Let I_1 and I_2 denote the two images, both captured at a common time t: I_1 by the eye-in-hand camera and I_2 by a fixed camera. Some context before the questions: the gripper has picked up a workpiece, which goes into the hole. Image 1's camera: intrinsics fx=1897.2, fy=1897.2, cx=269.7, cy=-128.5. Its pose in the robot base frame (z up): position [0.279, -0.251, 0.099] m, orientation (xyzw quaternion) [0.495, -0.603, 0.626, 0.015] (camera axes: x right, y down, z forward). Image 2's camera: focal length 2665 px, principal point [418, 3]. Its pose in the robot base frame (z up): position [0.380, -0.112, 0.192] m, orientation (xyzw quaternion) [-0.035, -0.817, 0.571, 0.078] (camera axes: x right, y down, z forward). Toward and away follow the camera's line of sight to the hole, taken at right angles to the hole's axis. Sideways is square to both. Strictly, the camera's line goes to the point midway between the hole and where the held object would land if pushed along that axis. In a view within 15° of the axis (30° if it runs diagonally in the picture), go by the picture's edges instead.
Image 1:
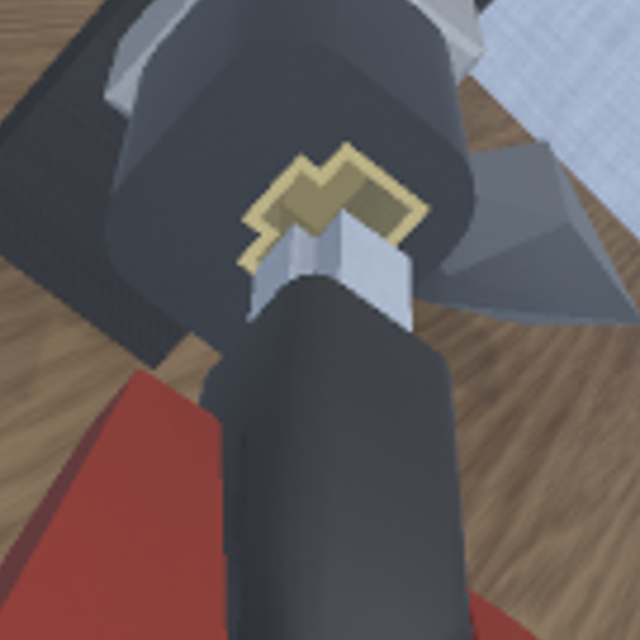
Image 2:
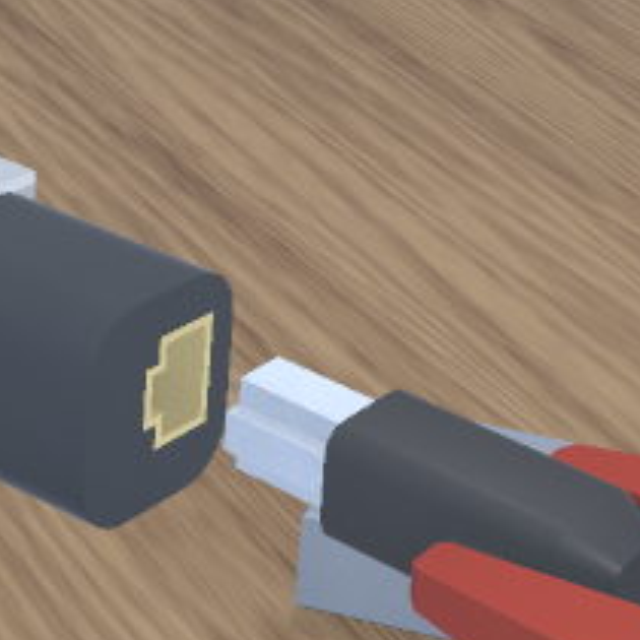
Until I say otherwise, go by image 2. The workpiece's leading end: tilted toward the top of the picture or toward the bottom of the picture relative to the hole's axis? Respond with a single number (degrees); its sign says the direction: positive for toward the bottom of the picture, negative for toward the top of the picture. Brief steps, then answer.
Leading end at [254, 410]
50 mm back along its center line: [628, 586]
If it were straight, that would be at [635, 574]
The difference has a component of 13.5 px toward the bottom of the picture
At about 9.82 px/mm, that's 13.5 / 9.82 = 1.4 mm
Its tail end leans asin(1.4 / 50) = 2° that way, so its leading end points toward the top of the picture
Answer: -2
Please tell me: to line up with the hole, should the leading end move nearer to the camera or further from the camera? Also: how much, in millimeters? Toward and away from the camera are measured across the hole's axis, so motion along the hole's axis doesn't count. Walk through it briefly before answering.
Image 2: leading end at [254, 410], hole at [183, 380]
Image 1: leading end at [330, 284], hole at [333, 235]
Let g be the gap along the axis, d the offset away from image 2's camera, and s the offset downward in image 2
s ≈ 0.0 mm
In image 2 it looks 8.8 mm out along the axis: 0.84 g + 0.54 d = 8.8
In image 1 it looks 3.8 mm out along the axis: 0.44 g + 0.87 d + 0.23 s = 3.8
Solving: g = 11.4 mm, d = -1.4 mm
Answer: 1.4 mm further
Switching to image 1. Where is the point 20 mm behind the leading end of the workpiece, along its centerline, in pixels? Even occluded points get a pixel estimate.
[324, 421]
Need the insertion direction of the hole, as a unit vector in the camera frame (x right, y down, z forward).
[0.02, -0.26, 0.96]
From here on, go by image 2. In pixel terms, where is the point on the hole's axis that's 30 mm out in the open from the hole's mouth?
[394, 471]
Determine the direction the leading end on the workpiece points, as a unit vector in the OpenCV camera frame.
[-0.80, -0.28, 0.52]
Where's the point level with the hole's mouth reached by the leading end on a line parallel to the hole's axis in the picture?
[178, 377]
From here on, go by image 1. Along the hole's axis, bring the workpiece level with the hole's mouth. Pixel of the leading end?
[329, 222]
